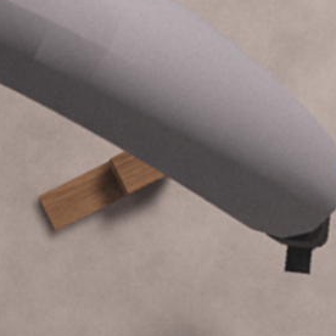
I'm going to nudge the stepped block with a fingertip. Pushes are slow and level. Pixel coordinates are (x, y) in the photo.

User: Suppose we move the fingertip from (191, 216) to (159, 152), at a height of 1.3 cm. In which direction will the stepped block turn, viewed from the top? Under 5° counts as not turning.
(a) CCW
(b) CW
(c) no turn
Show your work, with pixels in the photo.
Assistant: In the photo, it goes mostly up.
The center of mass is at (127, 173).
The push's line passes right of the center of mass.
Pushing up, right of the center of mass, turns it counterclockwise.
Answer: a
